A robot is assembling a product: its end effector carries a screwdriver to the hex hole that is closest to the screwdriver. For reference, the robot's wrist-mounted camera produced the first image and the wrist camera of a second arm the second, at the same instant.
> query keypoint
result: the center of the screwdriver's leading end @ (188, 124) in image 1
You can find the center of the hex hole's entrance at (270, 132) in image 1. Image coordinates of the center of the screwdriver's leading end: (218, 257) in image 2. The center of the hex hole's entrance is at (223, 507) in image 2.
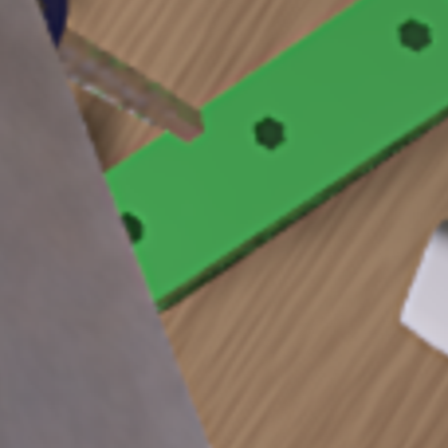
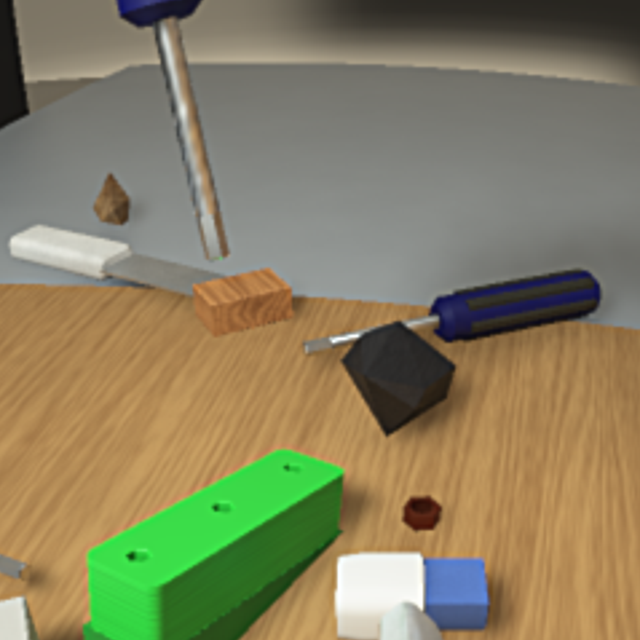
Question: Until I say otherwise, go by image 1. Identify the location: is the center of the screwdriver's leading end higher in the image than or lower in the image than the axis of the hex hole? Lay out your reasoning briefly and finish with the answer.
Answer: Leading end at (188, 124), hex hole at (270, 132)
Gap along the axis ≈ 63.2 mm
Pushed straight in, it lands at (243, 148)
Its miss has a component of 15.7 px toward the bottom of the picture
Scale that way ≈ 5.93 px/mm
Offset = 15.7 / 5.93 = 2.6 mm
Answer: Lower
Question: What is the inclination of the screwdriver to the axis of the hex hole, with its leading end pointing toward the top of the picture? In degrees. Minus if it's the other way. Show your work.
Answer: Leading end at (188, 124)
30 mm back along its center line: (96, 70)
If it were straight, that would be at (150, 107)
The difference has a component of 40.1 px toward the top of the picture
At about 8.28 px/mm, that's 40.1 / 8.28 = 4.8 mm
Its back end leans asin(4.8 / 30) = 9° that way, so its leading end points toward the bottom of the picture
Answer: -9
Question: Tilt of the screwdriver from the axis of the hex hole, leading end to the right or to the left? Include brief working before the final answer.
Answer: Leading end at (188, 124)
30 mm back along its center line: (96, 70)
If it were straight, that would be at (150, 107)
The difference has a component of 52.9 px to the left
At about 7.93 px/mm, that's 52.9 / 7.93 = 6.7 mm
Its back end leans asin(6.7 / 30) = 13° that way, so its leading end points to the right
Answer: Right
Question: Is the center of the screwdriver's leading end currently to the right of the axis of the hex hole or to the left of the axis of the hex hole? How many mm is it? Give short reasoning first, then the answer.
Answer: Leading end at (188, 124), hex hole at (270, 132)
Gap along the axis ≈ 63.2 mm
Pushed straight in, it lands at (243, 148)
Its miss has a component of 28.9 px to the left
Scale that way ≈ 5.76 px/mm
Offset = 28.9 / 5.76 = 5.0 mm
Answer: 5.0 mm left
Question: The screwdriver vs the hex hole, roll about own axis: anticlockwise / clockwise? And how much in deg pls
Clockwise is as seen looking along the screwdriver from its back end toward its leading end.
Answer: Unclear from this view: probably between 9° clockwise and 21° anticlockwise. A closer look or another angle would help.
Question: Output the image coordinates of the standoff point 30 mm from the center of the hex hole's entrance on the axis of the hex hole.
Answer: (250, 120)
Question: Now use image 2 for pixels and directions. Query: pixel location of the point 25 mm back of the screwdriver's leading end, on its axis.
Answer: (192, 146)
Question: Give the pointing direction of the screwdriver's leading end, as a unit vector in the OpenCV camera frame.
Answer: [0.19, 0.88, 0.44]
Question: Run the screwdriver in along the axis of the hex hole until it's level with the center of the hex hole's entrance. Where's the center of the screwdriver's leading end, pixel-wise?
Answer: (207, 514)
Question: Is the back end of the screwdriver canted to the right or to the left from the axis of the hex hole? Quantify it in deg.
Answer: 15° left
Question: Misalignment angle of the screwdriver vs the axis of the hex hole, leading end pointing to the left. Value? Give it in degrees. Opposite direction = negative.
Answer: -15
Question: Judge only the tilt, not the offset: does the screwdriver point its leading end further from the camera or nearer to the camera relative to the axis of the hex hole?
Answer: Nearer
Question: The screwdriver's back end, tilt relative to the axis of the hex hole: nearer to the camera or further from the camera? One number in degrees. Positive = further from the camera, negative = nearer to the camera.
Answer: +4
